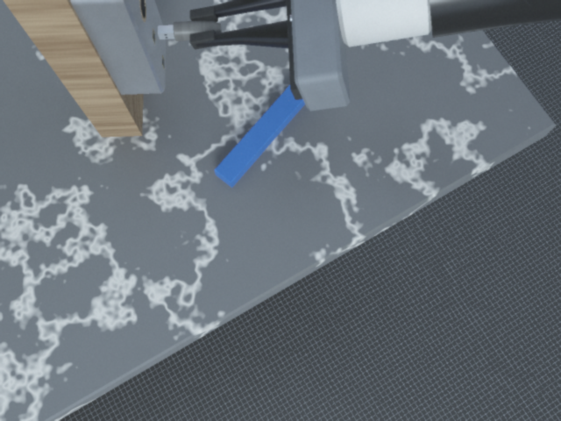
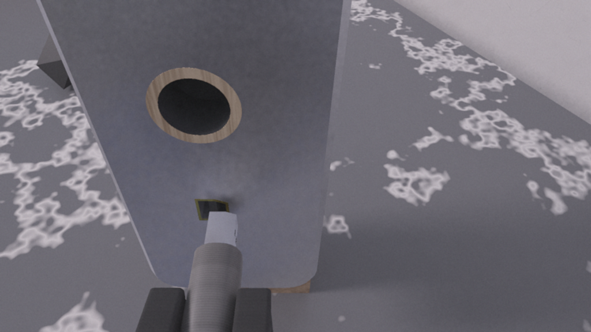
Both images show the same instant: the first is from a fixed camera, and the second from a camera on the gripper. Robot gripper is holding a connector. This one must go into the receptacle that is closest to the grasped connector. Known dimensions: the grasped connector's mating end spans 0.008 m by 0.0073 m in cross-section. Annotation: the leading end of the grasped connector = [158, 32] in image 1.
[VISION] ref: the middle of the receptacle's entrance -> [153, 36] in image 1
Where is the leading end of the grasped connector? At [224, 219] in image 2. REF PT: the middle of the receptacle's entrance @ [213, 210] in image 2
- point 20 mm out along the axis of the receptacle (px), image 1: [181, 35]
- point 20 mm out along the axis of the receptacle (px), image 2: [203, 272]
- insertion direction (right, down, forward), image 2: [-0.01, -0.72, 0.70]
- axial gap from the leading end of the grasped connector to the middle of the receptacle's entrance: 3.1 mm
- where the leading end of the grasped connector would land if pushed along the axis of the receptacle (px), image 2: [225, 211]
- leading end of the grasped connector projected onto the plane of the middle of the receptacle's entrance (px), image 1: [154, 32]
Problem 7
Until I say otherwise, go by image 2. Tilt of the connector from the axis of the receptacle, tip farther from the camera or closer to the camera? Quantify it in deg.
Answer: 0°
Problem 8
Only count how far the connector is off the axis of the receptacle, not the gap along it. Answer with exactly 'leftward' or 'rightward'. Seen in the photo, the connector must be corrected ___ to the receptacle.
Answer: leftward
